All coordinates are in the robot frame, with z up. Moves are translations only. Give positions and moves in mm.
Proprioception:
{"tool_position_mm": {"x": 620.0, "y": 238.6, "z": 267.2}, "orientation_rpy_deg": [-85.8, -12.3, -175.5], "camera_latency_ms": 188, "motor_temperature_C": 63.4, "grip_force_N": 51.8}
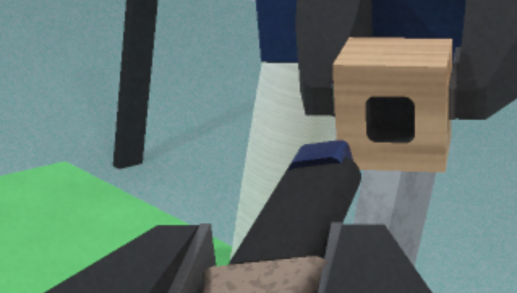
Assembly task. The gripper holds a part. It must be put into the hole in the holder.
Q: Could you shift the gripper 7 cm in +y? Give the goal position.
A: {"x": 620.0, "y": 308.6, "z": 267.2}
